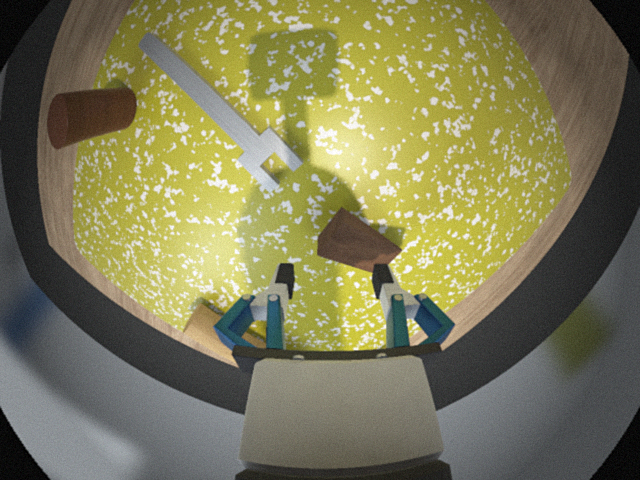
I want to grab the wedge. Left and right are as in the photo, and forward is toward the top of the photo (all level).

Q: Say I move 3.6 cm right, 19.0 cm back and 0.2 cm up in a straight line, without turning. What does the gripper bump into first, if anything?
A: Nothing
